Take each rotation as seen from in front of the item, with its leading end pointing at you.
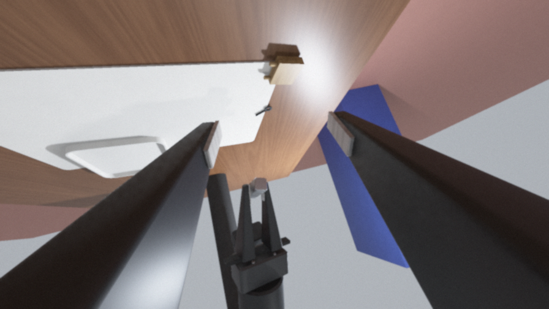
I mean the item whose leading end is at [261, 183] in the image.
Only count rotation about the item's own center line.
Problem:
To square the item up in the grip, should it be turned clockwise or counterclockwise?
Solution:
Counterclockwise
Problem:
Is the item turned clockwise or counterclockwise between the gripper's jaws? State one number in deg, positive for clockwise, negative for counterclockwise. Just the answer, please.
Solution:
11.7
